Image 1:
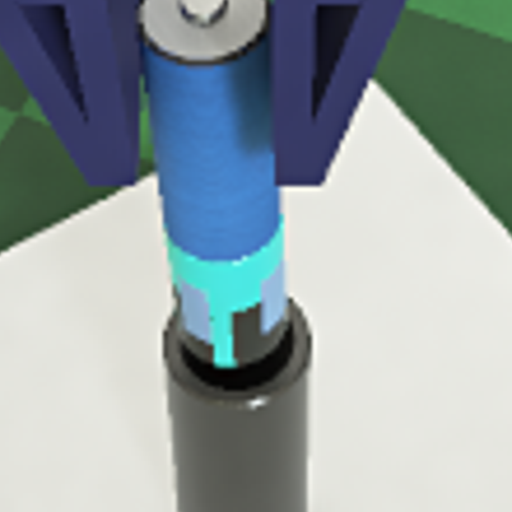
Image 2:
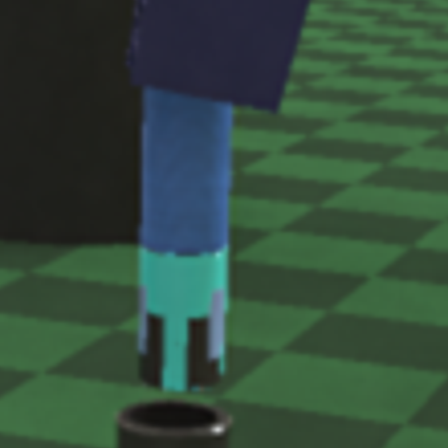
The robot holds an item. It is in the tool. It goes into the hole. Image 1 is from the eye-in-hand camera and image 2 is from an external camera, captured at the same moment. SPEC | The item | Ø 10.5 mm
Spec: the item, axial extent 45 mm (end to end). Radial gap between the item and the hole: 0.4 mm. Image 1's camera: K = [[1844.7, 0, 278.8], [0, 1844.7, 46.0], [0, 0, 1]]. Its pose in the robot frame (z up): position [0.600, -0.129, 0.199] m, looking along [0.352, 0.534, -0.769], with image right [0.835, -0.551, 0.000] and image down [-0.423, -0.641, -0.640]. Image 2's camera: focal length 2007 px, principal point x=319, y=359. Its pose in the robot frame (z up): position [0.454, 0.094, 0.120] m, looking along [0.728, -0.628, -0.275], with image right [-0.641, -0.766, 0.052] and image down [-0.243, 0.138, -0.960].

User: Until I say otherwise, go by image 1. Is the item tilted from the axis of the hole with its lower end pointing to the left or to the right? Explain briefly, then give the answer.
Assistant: Lower end at x=232, y=319
30 mm back along its center line: x=214, y=124
If it were straight, that would be at x=225, y=126
The difference has a component of 11.0 px to the left
At about 12.2 px/mm, that's 11.0 / 12.2 = 0.9 mm
Its top leans asin(0.9 / 30) = 2° that way, so its lower end points to the right
Answer: Right
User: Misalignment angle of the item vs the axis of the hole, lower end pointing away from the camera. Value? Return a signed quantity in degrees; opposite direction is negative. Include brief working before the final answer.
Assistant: If it were straight, the item would be seen about 31° from end-on
It's seen about 32° from end-on
Its top leans 32 - 31 = 1° further from the camera, so its lower end points nearer to the camera
Answer: -1
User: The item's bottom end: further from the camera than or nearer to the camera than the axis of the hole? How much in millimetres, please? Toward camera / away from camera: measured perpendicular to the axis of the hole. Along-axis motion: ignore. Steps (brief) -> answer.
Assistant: Image 1: lower end at x=232, y=319, hole at x=236, y=339
Image 2: lower end at x=180, y=379, hole at x=173, y=415
Let g be the gap along the axis, d the offset away from image 1's camera, and s the offset to the right in image 1
s ≈ -0.3 mm
In image 1 it looks 1.9 mm out along the axis: 0.51 g + 0.86 d = 1.9
In image 2 it looks 4.5 mm out along the axis: 0.95 g - 0.03 d + 0.3 s = 4.5
Solving: g = 4.8 mm, d = -0.6 mm
Answer: 0.6 mm nearer
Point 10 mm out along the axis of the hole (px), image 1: x=234, y=283
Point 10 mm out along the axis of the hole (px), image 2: x=176, y=338
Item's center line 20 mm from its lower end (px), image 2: x=184, y=223
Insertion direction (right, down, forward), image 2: [-0.05, 0.96, 0.27]
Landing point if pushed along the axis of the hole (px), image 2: x=179, y=416
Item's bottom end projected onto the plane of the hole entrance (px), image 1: x=233, y=345
